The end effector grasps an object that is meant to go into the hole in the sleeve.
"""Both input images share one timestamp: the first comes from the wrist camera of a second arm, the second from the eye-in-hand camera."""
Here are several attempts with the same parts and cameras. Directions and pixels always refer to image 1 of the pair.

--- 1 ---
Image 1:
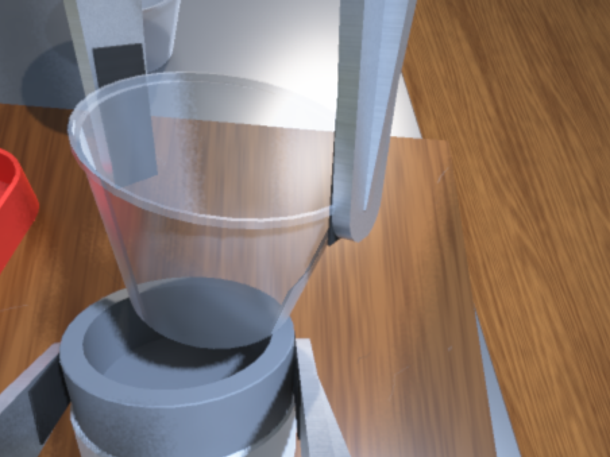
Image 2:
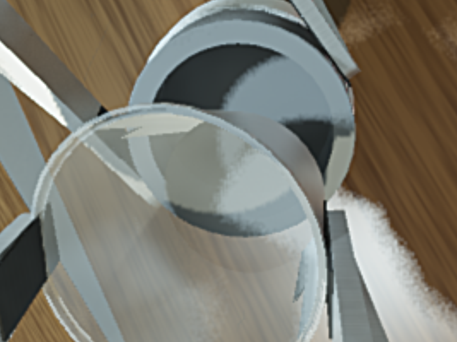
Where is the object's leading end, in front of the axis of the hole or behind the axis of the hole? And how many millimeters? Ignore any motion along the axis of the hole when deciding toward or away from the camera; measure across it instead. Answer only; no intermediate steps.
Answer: Behind, 12.7 mm
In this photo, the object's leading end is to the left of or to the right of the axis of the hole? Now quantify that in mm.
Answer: Right, 12.1 mm
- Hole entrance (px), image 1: (179, 329)
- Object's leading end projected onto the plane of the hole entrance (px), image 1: (214, 306)

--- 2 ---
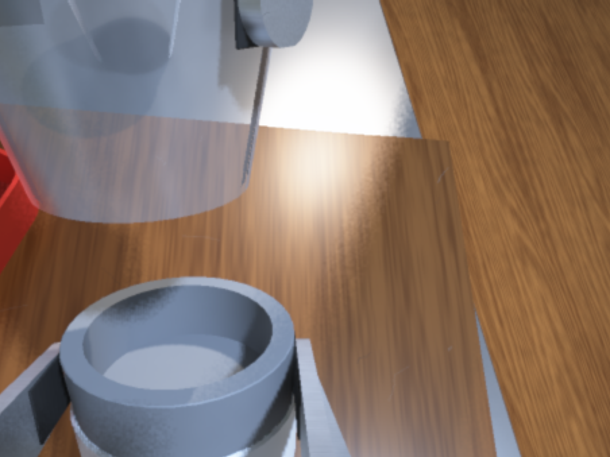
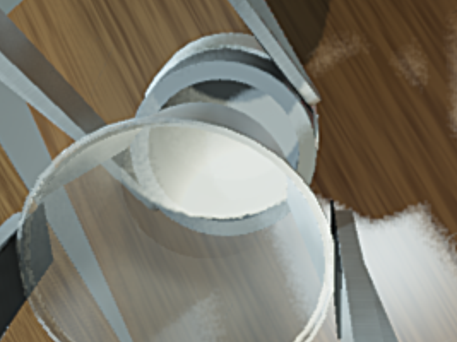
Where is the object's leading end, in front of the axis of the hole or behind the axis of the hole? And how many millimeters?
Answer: In front, 5.6 mm
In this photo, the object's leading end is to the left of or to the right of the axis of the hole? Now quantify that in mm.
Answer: Left, 5.1 mm
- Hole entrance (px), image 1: (179, 329)
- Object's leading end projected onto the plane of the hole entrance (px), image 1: (164, 341)

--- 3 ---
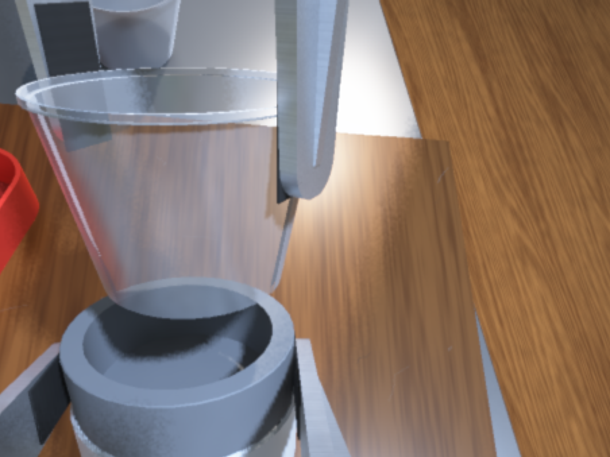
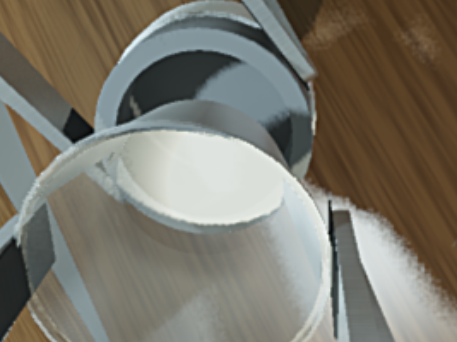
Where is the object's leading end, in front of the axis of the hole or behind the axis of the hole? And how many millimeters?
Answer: Behind, 6.7 mm
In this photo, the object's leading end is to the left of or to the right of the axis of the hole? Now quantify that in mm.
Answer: Right, 6.3 mm
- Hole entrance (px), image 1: (179, 329)
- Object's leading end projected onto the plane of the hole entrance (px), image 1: (198, 317)

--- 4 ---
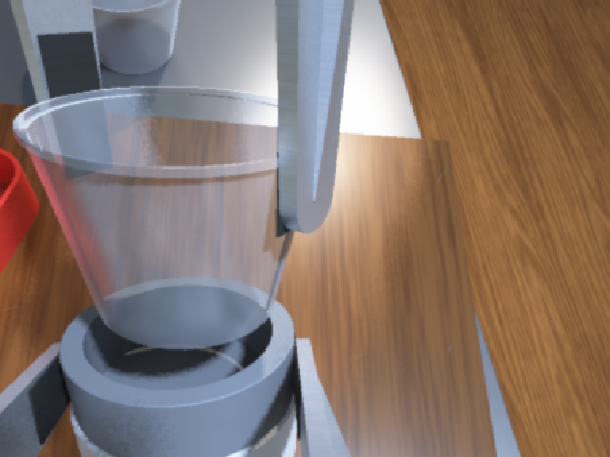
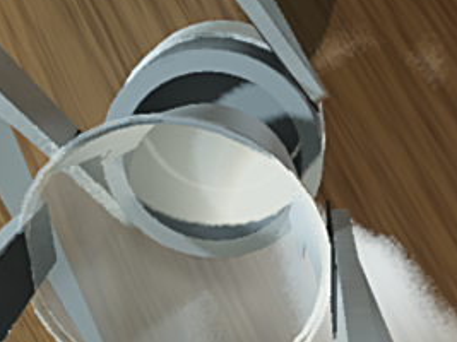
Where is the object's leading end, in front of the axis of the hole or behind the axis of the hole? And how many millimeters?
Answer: Behind, 4.3 mm
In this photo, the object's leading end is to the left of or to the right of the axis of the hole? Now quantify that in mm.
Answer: Right, 3.7 mm
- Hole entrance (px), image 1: (179, 329)
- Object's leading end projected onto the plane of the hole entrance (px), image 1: (190, 321)
